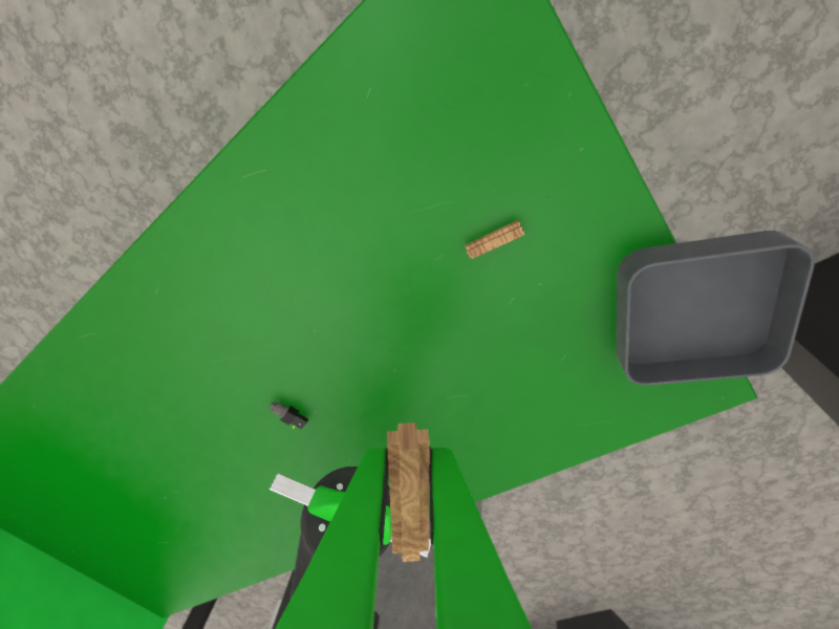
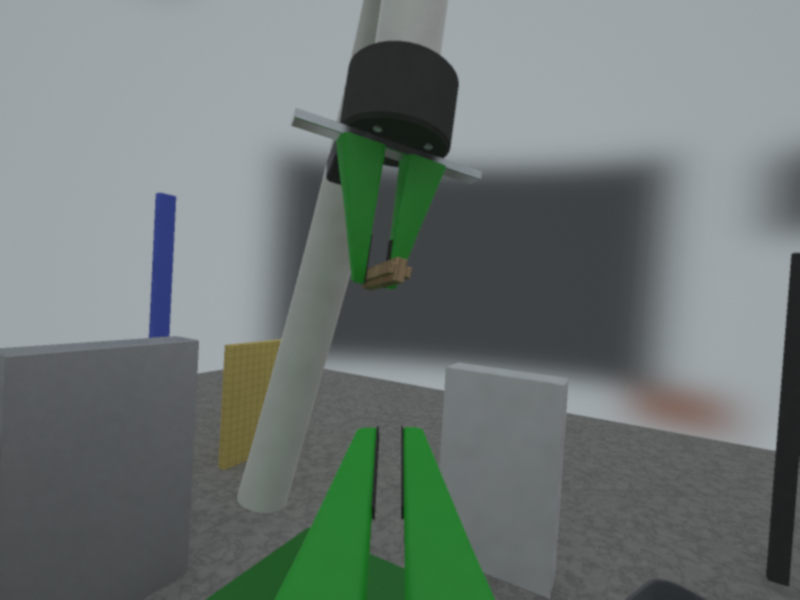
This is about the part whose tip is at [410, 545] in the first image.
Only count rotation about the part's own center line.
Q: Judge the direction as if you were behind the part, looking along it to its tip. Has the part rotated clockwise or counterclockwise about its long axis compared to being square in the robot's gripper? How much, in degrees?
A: counterclockwise, 5°

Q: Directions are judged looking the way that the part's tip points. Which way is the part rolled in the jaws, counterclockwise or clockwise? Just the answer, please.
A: counterclockwise

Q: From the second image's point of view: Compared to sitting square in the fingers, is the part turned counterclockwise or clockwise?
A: clockwise
